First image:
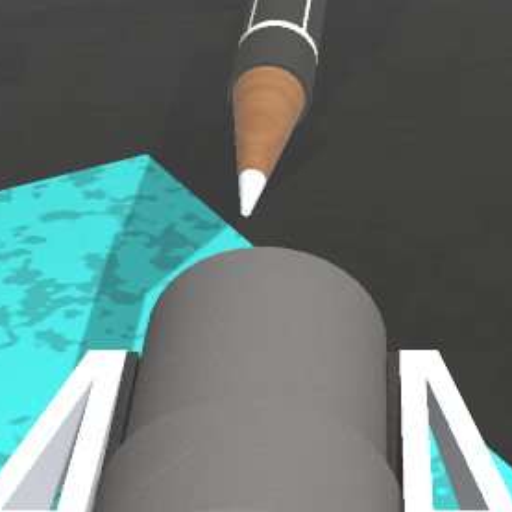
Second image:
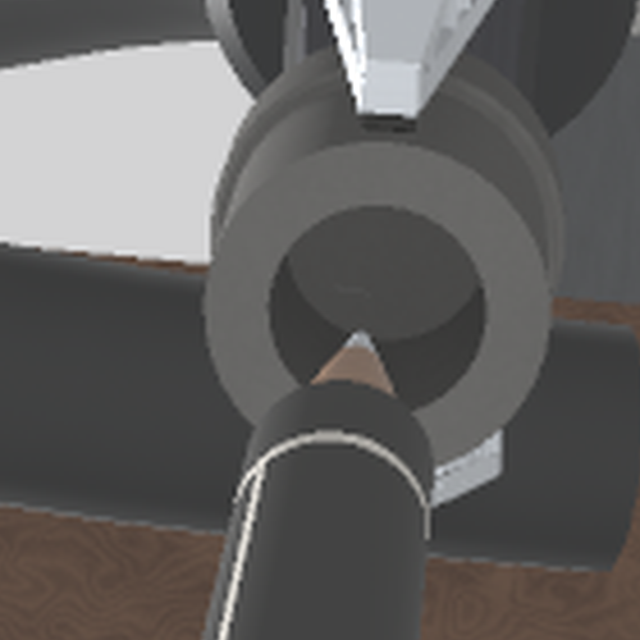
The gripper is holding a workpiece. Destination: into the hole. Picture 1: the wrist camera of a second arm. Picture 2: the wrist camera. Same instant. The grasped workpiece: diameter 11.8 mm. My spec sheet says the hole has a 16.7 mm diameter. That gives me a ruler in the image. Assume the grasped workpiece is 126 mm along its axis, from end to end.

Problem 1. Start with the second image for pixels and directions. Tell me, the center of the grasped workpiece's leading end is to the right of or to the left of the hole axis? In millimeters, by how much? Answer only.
0 mm
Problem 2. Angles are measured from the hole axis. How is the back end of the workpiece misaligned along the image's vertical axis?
Tilted down
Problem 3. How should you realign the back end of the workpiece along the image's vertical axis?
Tilt it up
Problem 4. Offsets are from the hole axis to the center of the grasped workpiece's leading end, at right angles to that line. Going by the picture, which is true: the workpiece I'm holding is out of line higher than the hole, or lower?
higher
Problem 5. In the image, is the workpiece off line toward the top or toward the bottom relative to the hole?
Toward the top
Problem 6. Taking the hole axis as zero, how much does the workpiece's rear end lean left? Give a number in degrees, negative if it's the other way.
+1
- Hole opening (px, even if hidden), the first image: [266, 344]
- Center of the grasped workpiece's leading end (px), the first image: [245, 212]
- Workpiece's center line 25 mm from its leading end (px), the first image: [266, 109]
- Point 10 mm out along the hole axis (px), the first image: [271, 289]
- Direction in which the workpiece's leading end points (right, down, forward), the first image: [-0.04, 0.48, -0.88]
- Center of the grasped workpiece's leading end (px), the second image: [361, 340]
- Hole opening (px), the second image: [377, 311]
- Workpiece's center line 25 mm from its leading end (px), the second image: [342, 453]
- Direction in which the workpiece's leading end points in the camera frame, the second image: [0.00, -0.27, 0.96]
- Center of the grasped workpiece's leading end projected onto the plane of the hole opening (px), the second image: [373, 260]
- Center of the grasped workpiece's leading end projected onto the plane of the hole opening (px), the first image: [229, 340]
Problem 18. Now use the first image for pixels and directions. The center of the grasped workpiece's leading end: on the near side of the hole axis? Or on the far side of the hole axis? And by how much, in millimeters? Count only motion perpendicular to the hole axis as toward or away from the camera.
0 mm
